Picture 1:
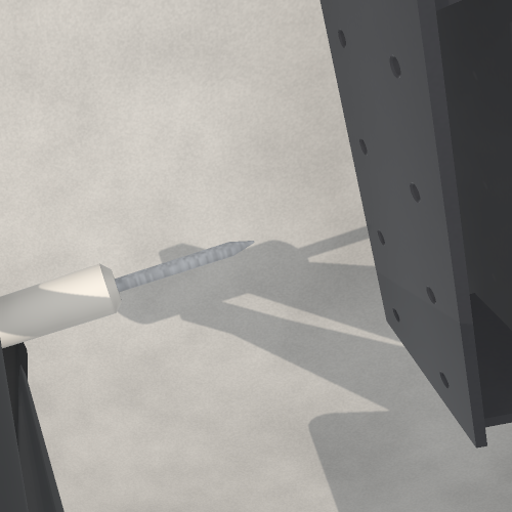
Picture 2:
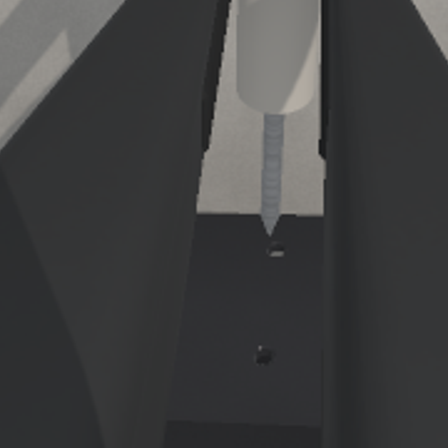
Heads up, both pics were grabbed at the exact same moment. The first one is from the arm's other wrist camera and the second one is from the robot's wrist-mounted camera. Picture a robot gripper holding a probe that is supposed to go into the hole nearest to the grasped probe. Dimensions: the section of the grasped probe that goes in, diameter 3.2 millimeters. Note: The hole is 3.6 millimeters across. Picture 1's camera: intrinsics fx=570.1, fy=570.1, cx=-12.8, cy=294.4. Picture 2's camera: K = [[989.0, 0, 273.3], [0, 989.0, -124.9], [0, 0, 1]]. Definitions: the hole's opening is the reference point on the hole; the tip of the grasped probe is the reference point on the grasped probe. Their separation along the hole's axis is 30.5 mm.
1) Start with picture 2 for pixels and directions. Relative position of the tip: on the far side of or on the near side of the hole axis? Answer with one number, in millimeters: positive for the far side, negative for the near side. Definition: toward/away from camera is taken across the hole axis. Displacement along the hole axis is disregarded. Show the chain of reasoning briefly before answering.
Picture 2: tip at [269, 233], hole at [263, 355]
Picture 1: tip at [254, 241], hole at [414, 192]
Let g be the gap along the axis, d the offset away from picture 2's camera, and s the offset to the right in picture 2
s ≈ 2.4 mm
In picture 2 it looks 18.0 mm out along the axis: 0.67 g + 0.74 d - 0.01 s = 18.0
In picture 1 it looks 28.3 mm out along the axis: 0.96 g + 0.24 d - 0.11 s = 28.3
Solving: g = 30.6 mm, d = -3.3 mm
Answer: -3.3
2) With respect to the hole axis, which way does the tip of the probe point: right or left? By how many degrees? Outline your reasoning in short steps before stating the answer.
Tip at [269, 233]
30 mm back along its center line: [274, 96]
If it were straight, that would be at [259, 80]
The difference has a component of 13.9 px right
At about 6.54 px/mm, that's 13.9 / 6.54 = 2.1 mm
Its back end leans asin(2.1 / 30) = 4° that way, so its tip points left
Answer: left, 4 degrees
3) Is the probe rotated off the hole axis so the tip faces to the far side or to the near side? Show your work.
Tip at [269, 233]
30 mm back along its center line: [274, 96]
If it were straight, that would be at [259, 80]
The difference has a component of 15.3 px to the near side
At about 3.73 px/mm, that's 15.3 / 3.73 = 4.1 mm
Its back end leans asin(4.1 / 30) = 8° that way, so its tip points to the far side
Answer: far side
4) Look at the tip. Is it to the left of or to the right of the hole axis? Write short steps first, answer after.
Tip at [269, 233], hole at [263, 355]
Gap along the axis ≈ 30.5 mm
Pushed straight in, it lands at [278, 369]
Its miss has a component of 13.4 px right
Scale that way ≈ 5.59 px/mm
Offset = 13.4 / 5.59 = 2.4 mm
Answer: right
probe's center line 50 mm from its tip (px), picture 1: [32, 312]
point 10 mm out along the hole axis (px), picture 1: [358, 211]
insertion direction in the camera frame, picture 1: [0.87, -0.31, -0.37]
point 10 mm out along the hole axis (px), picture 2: [260, 313]
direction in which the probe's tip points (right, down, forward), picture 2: [-0.03, 0.87, 0.49]
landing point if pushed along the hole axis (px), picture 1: [420, 186]
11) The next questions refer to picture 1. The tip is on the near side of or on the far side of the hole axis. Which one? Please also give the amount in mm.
near side, 4.1 mm
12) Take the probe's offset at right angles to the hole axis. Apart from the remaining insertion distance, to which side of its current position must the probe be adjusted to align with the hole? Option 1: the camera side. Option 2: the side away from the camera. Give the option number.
2
